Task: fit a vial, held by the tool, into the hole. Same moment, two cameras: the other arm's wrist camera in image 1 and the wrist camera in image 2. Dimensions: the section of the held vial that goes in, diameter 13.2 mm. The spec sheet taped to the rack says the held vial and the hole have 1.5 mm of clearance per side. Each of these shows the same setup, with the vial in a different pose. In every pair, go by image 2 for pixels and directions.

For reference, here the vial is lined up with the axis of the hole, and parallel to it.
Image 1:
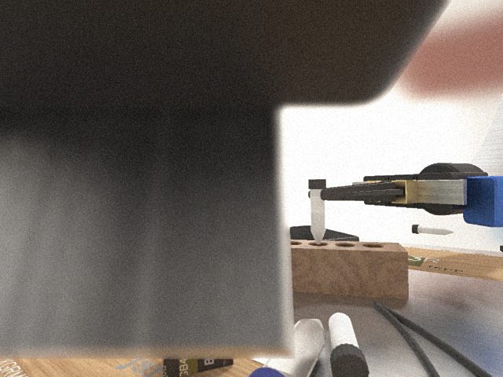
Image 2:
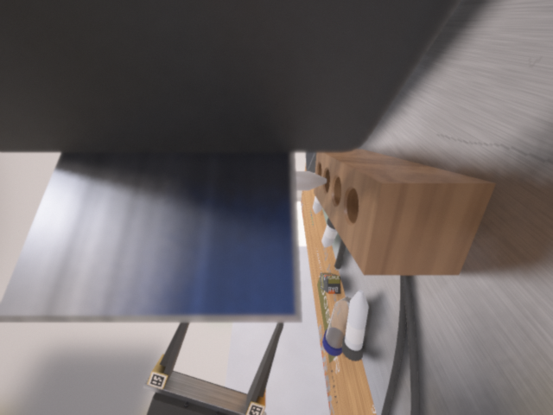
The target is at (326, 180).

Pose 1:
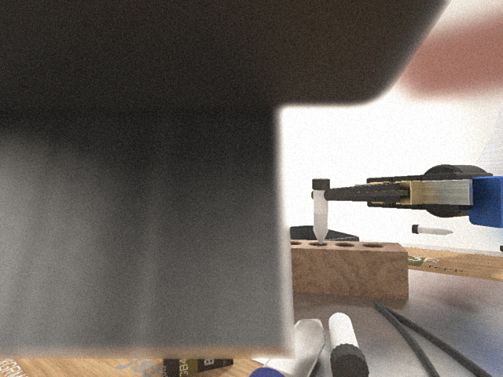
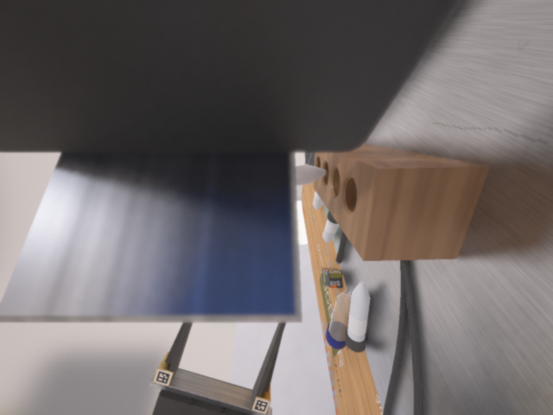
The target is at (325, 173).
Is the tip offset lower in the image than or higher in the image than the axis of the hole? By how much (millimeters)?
higher, 1.2 mm
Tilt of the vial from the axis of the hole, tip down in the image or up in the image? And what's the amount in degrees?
up, 6°
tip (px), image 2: (325, 171)
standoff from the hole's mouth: 0.3 mm

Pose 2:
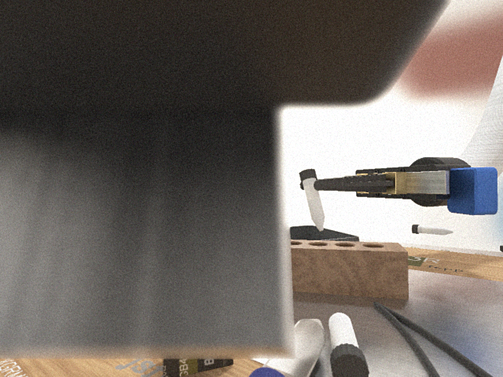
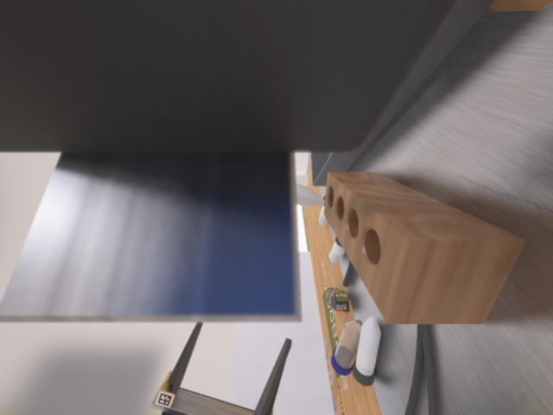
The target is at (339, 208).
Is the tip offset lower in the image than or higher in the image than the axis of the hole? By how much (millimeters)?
higher, 3.7 mm
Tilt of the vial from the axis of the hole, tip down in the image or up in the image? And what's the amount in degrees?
down, 18°
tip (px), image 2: (324, 202)
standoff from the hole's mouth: 11.3 mm

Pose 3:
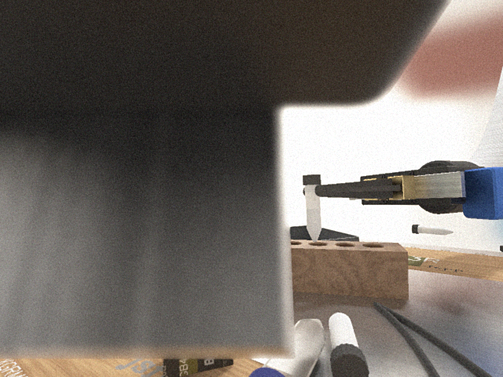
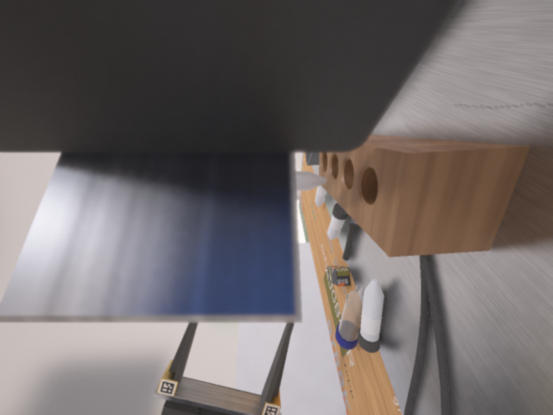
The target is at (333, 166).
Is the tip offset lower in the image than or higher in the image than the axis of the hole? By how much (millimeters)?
lower, 8.9 mm
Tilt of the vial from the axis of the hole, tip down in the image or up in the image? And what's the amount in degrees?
down, 3°
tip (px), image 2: (325, 180)
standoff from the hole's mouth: 3.9 mm

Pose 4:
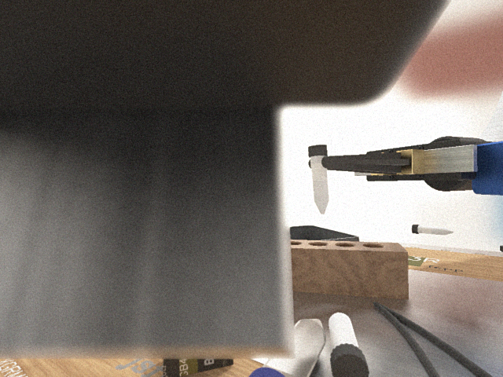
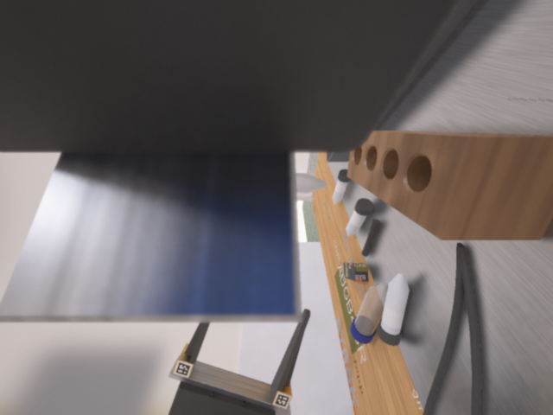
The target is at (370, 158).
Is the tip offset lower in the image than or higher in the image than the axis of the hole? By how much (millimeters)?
lower, 16.9 mm
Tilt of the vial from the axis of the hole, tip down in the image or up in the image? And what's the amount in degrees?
down, 3°
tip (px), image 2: (326, 184)
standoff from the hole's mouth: 28.4 mm

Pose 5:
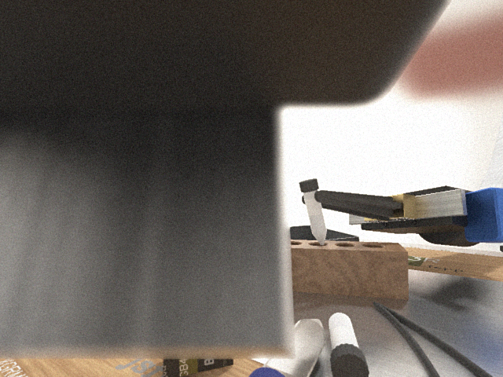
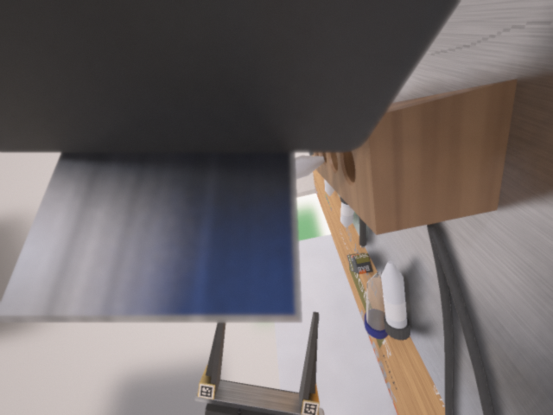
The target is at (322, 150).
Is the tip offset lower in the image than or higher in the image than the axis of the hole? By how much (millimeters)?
lower, 5.1 mm
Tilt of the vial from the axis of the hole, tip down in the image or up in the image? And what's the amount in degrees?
up, 5°
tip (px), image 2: (324, 159)
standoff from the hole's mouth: 0.5 mm
